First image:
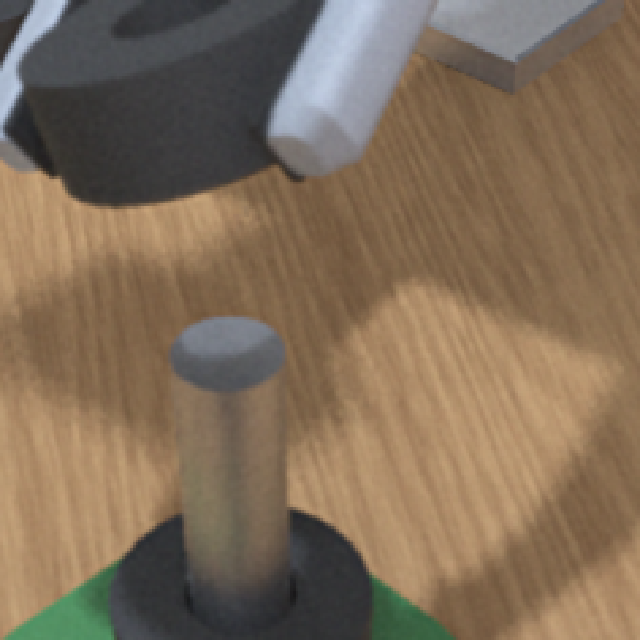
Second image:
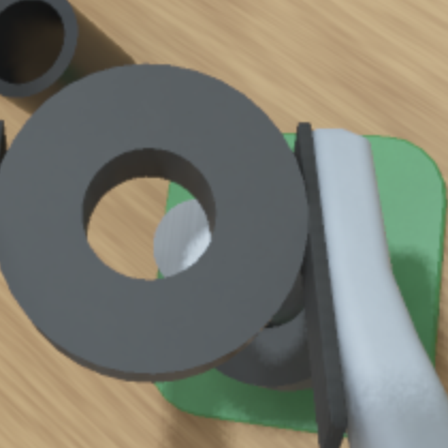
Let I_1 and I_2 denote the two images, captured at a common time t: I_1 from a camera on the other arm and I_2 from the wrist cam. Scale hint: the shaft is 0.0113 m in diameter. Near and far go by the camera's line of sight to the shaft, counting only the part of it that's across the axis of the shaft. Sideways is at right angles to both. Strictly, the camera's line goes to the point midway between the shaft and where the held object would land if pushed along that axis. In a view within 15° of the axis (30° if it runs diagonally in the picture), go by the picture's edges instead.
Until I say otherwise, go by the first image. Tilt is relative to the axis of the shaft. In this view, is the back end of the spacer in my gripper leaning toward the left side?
Yes
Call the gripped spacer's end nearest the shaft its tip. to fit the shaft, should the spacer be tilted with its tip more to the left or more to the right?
left
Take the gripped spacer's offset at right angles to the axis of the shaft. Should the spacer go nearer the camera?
Yes
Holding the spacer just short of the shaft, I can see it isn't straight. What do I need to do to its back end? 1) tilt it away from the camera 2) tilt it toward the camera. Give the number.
2
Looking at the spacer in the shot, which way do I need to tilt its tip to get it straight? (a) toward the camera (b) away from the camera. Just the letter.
b
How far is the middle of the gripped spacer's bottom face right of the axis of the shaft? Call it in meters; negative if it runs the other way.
+0.001
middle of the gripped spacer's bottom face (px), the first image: (221, 126)
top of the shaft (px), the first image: (227, 353)
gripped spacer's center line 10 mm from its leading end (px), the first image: (182, 13)
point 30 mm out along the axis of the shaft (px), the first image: (211, 65)
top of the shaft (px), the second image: (196, 244)
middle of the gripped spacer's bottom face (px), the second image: (148, 236)
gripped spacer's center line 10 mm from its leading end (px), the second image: (148, 214)
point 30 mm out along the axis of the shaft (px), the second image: (98, 189)
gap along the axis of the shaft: 0.022 m
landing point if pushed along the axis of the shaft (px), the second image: (213, 270)
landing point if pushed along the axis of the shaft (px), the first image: (231, 327)
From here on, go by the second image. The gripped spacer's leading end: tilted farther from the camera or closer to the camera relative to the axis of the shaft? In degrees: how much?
18° farther
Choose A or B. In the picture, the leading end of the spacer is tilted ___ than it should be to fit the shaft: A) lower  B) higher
A
